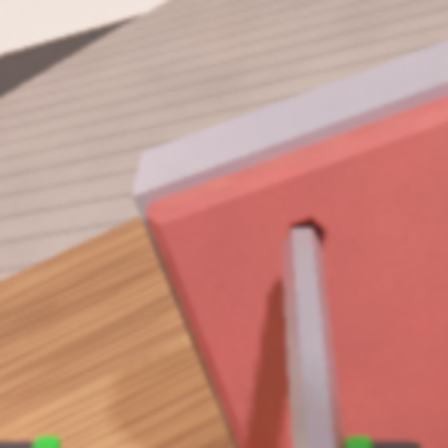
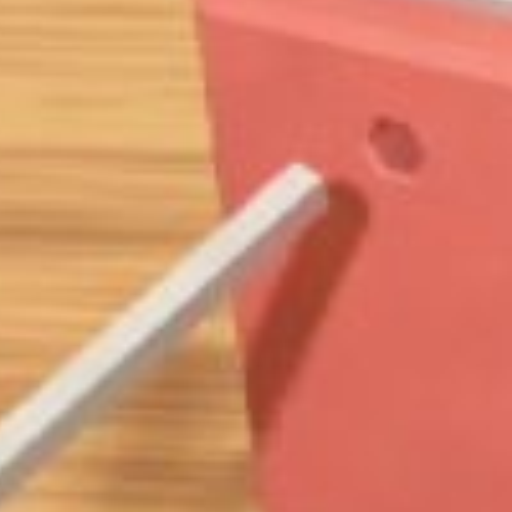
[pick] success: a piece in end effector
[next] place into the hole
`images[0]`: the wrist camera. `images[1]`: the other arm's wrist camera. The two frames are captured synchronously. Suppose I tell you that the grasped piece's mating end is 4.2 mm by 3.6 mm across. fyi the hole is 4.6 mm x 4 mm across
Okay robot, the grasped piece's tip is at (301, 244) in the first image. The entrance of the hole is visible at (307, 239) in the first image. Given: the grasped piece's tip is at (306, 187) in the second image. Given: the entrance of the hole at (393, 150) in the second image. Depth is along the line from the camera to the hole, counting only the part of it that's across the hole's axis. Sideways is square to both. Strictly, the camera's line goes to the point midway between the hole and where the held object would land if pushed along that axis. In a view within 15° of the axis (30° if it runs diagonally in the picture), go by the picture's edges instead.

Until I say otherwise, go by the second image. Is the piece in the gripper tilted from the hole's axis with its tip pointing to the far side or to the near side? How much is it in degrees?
Near side, 2.0°

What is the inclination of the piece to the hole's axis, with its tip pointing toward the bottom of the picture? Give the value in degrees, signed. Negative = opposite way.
-0.5

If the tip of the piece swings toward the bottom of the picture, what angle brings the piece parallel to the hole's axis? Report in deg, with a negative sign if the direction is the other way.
0.5

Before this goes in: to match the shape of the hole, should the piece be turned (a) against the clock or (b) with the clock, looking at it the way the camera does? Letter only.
a

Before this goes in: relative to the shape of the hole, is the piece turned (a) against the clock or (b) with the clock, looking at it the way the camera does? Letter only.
b

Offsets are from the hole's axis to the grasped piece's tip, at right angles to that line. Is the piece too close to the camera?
Yes.

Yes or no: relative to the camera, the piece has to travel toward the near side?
No
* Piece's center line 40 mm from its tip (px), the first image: (314, 399)
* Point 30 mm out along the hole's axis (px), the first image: (318, 329)
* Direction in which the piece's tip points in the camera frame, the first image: [0.00, -0.49, 0.87]
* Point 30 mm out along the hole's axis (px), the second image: (139, 377)
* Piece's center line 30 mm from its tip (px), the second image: (28, 437)
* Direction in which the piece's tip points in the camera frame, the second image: [0.53, -0.53, 0.66]
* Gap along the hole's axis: 10 mm
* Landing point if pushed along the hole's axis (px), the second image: (389, 115)
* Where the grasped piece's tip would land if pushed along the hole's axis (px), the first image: (298, 217)
